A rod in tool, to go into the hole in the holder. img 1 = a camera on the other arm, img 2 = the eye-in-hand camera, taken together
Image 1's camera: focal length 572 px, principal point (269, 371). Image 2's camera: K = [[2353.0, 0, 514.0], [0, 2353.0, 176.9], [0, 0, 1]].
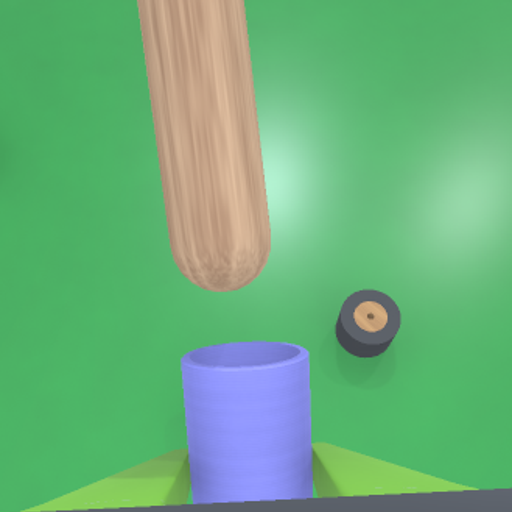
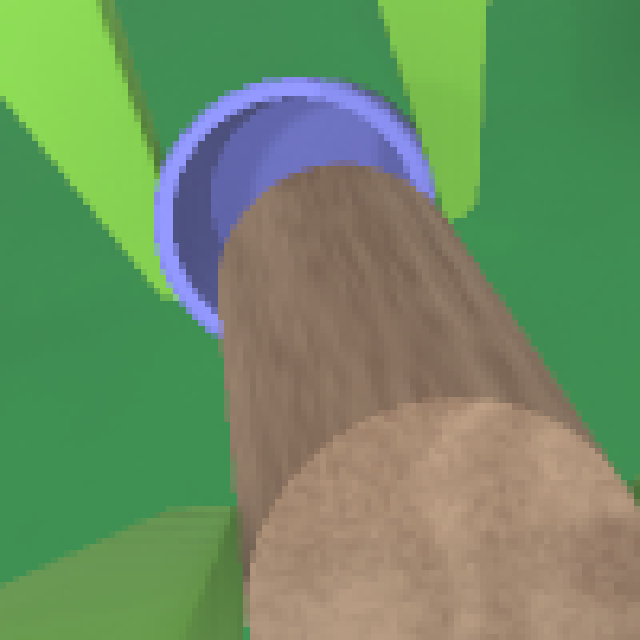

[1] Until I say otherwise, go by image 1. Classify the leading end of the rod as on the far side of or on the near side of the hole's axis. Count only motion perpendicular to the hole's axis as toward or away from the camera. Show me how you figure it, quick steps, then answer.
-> Tip at (227, 291), hole at (244, 353)
Gap along the axis ≈ 11.1 mm
Pushed straight in, it lands at (230, 350)
Its miss has a component of 4.2 px to the far side
Scale that way ≈ 1.11 px/mm
Offset = 4.2 / 1.11 = 3.8 mm
Final answer: far side

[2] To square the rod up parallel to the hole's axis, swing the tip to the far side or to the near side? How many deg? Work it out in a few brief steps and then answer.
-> If it were straight, the rod would be seen about 84° from end-on
It's seen about 92° from end-on
Its rear end leans 92 - 84 = 8° to the far side, so its tip points to the near side
Final answer: far side, 8°
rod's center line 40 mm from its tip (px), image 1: (198, 64)
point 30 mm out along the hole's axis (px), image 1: (235, 180)
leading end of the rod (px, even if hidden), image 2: (334, 264)
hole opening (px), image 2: (295, 219)
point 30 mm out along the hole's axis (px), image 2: (271, 244)
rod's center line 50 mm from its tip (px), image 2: (393, 430)
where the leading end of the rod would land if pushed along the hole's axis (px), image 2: (339, 254)

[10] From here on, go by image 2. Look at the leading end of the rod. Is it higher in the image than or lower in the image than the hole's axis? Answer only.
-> lower

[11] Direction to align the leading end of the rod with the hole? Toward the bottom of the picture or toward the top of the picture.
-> up
